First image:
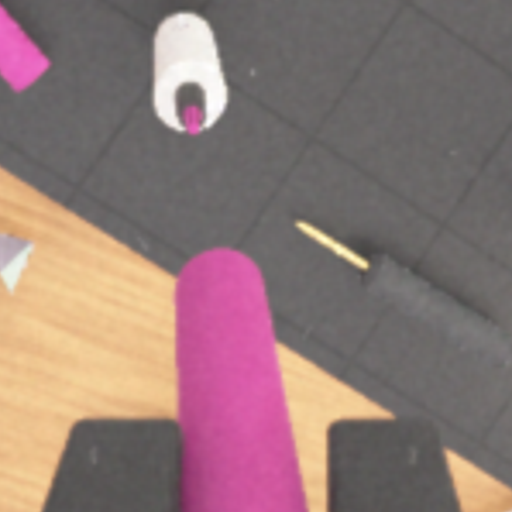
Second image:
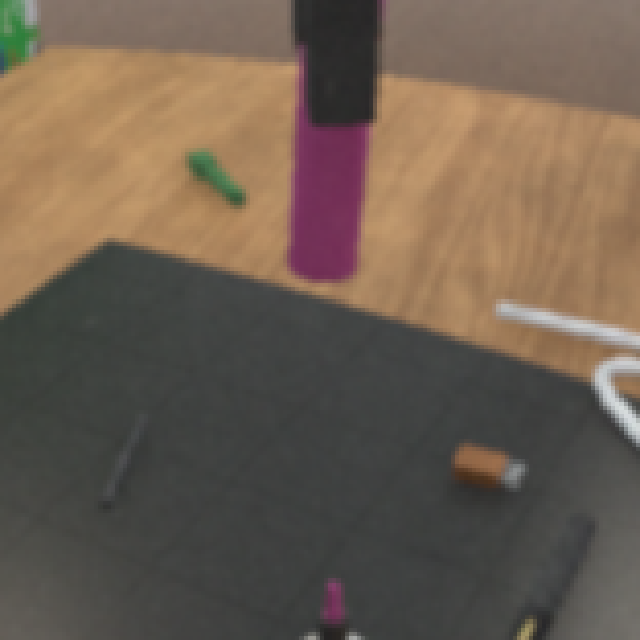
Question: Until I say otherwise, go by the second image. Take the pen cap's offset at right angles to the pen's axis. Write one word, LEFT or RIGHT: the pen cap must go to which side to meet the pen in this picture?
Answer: RIGHT
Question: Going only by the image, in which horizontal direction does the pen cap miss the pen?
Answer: Leftward
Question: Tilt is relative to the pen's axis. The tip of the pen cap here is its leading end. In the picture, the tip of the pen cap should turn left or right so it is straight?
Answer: right
